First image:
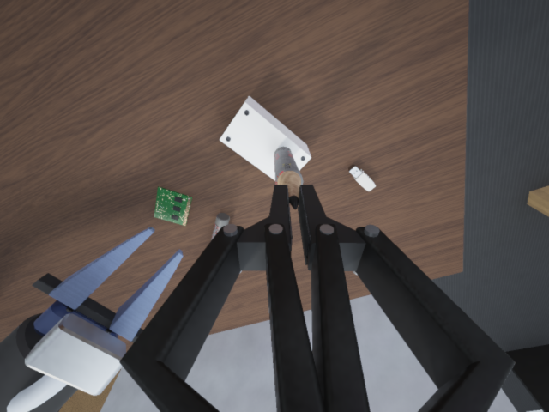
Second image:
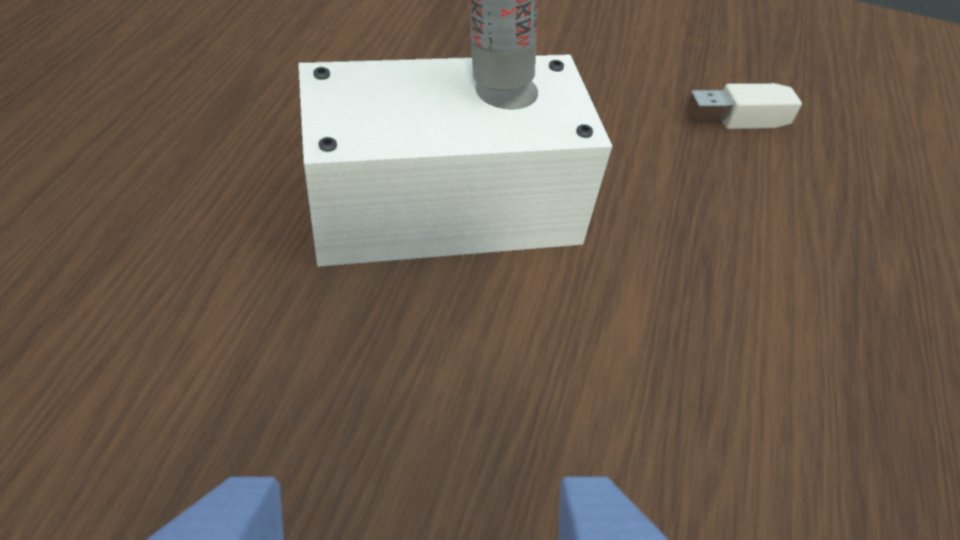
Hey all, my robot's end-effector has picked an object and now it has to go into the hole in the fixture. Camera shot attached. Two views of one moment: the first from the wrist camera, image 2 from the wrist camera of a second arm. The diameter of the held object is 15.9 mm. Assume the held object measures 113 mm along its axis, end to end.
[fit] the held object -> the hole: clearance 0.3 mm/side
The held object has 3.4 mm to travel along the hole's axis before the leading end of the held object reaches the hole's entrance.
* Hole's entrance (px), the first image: [283, 155]
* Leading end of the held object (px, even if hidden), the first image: [282, 155]
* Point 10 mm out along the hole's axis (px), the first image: [283, 159]
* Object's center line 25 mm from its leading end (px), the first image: [284, 162]
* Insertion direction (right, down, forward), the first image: [0.00, -0.55, 0.84]
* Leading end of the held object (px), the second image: [504, 77]
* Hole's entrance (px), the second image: [507, 89]
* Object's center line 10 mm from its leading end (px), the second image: [503, 40]
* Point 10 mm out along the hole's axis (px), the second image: [511, 56]
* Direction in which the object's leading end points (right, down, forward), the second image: [0.03, 0.73, 0.69]
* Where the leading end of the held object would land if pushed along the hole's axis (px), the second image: [502, 88]
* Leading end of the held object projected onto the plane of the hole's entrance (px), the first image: [282, 154]
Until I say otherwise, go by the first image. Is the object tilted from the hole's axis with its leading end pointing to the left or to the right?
Left
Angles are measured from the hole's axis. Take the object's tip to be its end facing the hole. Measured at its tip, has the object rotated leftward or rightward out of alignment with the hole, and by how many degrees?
Leftward, 2°
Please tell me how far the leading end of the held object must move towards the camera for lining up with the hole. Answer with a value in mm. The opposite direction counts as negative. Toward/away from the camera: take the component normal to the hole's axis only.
-1.1
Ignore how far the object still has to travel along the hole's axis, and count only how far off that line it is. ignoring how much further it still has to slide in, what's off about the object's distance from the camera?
it's too close
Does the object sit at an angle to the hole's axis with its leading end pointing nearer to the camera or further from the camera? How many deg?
10 deg further
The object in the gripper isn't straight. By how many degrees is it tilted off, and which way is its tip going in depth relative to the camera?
10°, tip away from the camera
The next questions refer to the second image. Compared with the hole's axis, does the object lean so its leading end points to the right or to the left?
Right
